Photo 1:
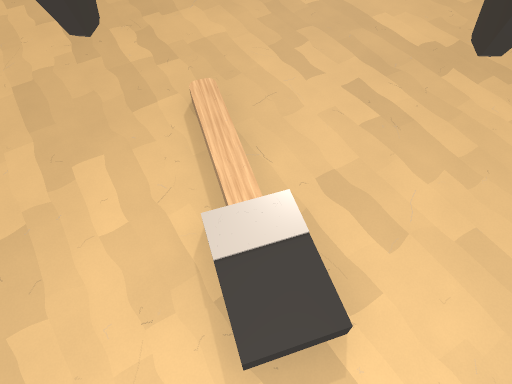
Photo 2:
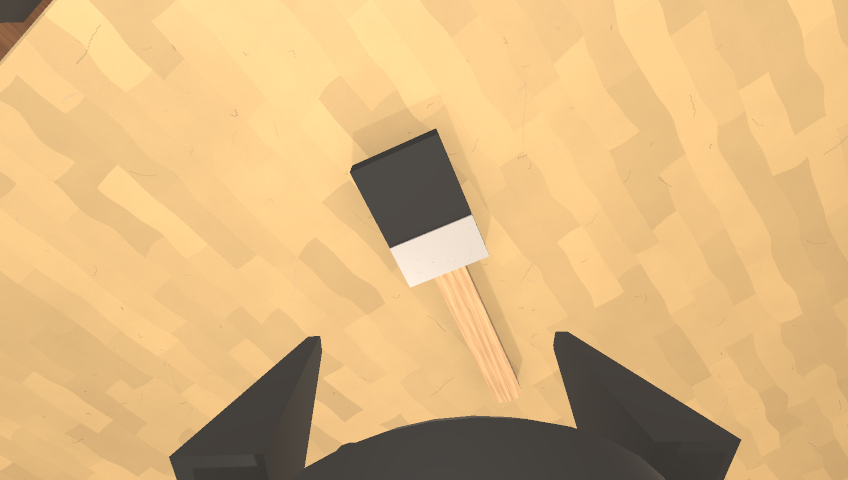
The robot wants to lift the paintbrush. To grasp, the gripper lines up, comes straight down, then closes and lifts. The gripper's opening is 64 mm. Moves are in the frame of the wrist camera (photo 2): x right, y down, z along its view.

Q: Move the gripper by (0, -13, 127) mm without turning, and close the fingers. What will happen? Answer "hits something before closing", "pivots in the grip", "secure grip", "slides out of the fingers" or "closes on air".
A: secure grip
